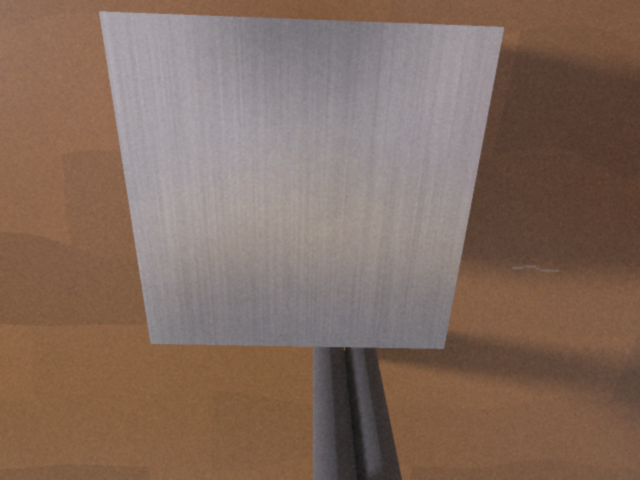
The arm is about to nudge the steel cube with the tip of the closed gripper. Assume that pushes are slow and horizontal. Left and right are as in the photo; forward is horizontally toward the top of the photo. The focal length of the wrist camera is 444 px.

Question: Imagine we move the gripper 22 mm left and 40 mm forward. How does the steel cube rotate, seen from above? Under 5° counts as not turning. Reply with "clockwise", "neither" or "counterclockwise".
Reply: clockwise
